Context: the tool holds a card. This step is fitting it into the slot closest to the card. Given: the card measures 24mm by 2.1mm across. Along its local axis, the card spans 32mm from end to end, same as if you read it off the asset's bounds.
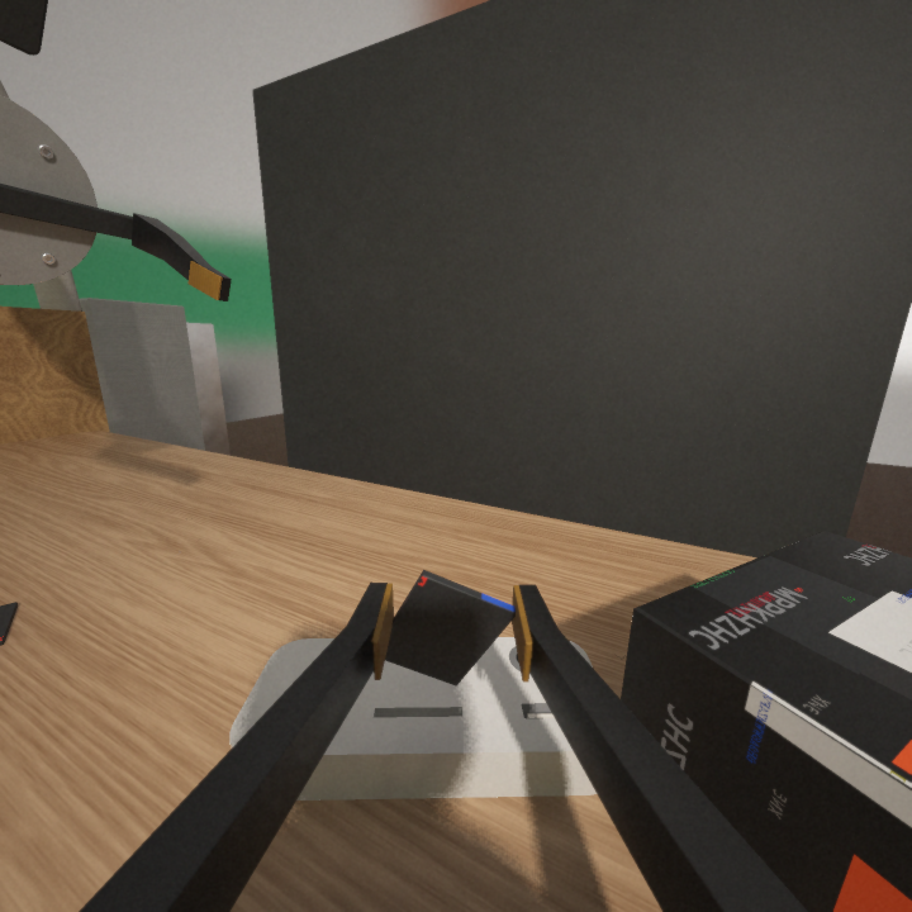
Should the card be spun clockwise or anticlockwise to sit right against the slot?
anticlockwise
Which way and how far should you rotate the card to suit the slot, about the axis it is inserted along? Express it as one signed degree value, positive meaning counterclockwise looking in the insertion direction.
+2°
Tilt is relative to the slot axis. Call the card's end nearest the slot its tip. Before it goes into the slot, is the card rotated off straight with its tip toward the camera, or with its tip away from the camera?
It's rotated with its tip away from the camera.
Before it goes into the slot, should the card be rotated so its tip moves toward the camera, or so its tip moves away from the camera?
It should be rotated so its tip moves toward the camera.
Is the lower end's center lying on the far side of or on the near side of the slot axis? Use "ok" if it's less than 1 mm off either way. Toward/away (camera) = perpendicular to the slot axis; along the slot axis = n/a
near side
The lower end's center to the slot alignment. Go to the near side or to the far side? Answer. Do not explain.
far side
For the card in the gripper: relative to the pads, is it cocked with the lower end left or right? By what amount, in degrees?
left, 25 deg
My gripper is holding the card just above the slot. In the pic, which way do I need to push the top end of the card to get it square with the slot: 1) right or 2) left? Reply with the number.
2
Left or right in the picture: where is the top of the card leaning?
Right
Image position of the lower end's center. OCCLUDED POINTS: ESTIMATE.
(415, 668)
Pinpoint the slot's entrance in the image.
(418, 712)
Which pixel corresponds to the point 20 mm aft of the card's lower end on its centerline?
(448, 622)
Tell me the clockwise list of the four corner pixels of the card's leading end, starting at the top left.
(374, 649), (456, 679), (456, 686), (372, 656)
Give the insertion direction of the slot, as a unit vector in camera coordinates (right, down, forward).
[-0.01, 0.97, 0.26]
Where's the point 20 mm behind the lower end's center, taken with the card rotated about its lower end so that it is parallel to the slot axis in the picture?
(414, 601)
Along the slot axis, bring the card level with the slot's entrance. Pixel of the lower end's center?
(416, 724)
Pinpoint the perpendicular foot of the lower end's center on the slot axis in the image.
(417, 657)
